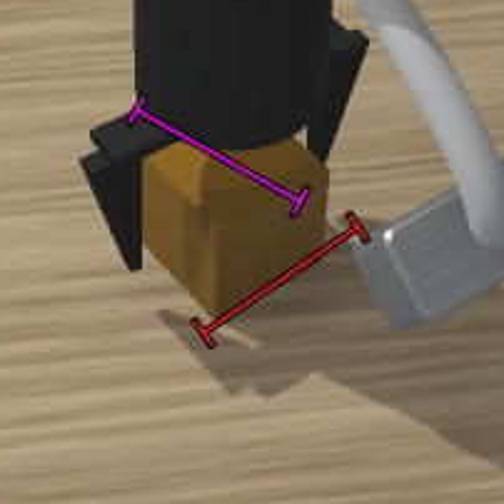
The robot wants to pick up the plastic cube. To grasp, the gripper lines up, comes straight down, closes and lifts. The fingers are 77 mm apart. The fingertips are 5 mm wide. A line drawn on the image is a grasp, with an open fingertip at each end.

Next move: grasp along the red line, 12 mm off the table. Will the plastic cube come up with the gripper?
No.
